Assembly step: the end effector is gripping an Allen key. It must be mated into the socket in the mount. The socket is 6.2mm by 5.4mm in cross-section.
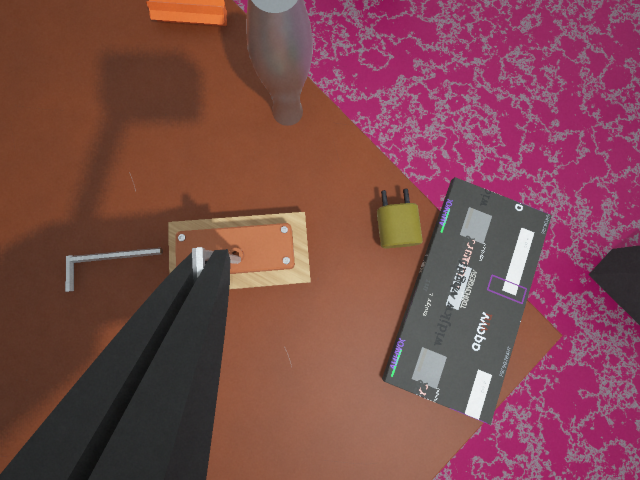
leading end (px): (237, 259)
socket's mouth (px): (235, 254)
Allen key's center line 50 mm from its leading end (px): (214, 256)
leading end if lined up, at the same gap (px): (235, 254)
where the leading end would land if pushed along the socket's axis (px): (237, 259)
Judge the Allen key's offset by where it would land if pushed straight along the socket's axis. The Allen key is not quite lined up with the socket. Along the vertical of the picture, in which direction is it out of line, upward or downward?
Downward
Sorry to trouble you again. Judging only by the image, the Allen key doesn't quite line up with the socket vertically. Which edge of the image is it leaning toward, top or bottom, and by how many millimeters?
Bottom, 4 mm
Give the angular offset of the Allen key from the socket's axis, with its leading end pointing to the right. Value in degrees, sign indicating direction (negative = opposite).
2.9
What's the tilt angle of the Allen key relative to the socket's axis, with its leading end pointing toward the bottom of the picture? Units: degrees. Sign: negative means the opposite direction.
-2.8
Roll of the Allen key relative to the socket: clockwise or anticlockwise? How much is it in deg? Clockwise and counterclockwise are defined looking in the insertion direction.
Hard to tell from this view: somewhere between 22.0 deg clockwise and 7.0 deg anticlockwise. I'd look again from closer, or from another side.
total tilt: 4.1 deg
